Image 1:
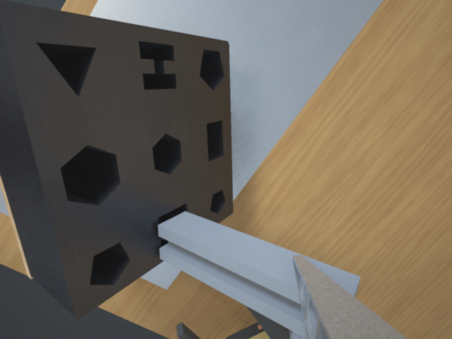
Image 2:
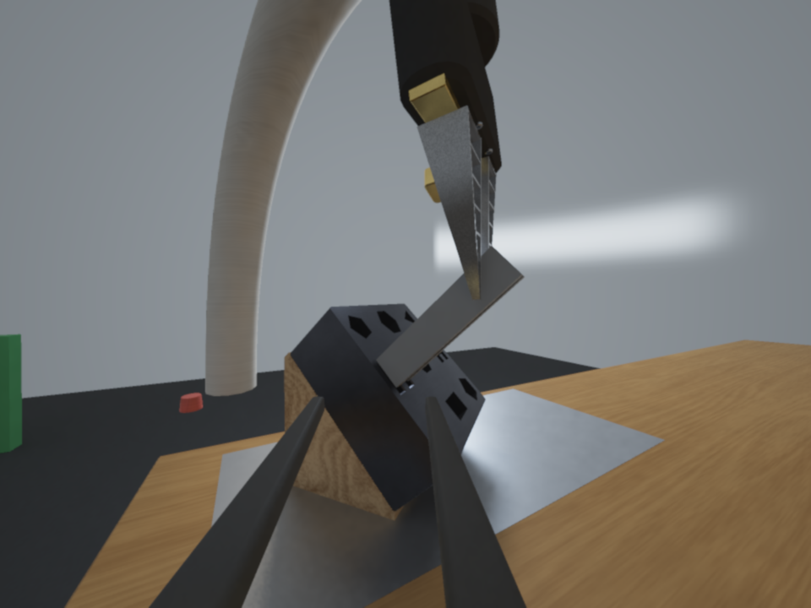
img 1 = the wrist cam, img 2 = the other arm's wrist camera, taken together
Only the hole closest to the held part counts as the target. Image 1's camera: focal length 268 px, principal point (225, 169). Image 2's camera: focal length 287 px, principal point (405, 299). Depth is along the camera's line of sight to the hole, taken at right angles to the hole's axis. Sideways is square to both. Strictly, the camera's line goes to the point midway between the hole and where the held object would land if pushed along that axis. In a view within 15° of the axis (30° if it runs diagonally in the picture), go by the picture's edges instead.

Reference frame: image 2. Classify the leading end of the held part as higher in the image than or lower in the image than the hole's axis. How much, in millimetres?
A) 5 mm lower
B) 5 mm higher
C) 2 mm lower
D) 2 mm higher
B
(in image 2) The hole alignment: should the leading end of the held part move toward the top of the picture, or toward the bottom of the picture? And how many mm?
Down, 5 mm
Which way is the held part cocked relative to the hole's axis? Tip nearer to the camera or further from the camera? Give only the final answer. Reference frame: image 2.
Further
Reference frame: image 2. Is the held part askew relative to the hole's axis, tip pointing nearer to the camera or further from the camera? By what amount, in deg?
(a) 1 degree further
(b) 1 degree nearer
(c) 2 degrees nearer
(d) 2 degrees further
d
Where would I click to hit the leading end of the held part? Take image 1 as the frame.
(173, 234)
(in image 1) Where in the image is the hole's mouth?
(175, 227)
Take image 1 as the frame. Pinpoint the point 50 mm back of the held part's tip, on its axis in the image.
(234, 262)
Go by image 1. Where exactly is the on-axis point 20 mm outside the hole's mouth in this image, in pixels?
(196, 235)
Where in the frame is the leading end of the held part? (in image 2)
(394, 369)
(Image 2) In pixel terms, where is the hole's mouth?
(397, 375)
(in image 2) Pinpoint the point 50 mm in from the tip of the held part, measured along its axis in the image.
(440, 326)
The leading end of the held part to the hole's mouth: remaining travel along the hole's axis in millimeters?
2 mm
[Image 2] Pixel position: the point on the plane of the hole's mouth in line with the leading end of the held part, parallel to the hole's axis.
(392, 371)
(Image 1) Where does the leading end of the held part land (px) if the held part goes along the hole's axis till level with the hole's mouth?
(170, 233)
